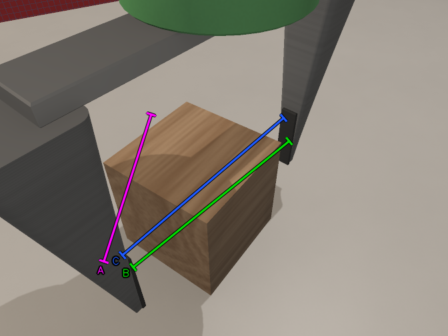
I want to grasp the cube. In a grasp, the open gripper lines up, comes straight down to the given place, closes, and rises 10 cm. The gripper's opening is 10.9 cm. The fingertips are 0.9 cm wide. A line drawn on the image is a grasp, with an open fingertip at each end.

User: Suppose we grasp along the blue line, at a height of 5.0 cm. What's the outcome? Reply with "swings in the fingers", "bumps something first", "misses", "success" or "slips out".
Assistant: success
